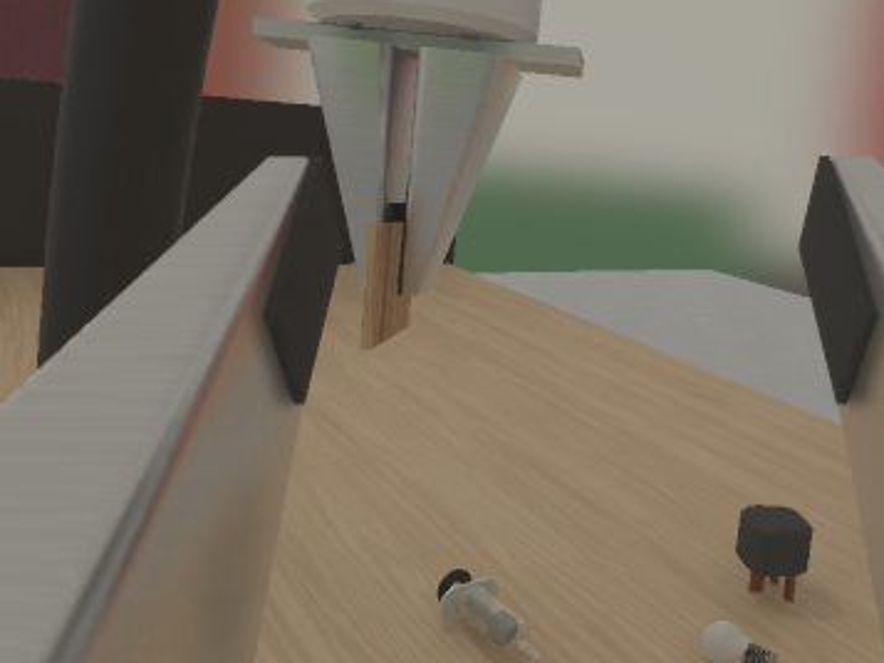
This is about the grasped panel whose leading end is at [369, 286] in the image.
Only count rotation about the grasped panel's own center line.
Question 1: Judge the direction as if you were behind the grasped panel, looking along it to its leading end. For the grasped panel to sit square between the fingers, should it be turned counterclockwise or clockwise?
counterclockwise
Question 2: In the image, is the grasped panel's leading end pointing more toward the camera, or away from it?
toward
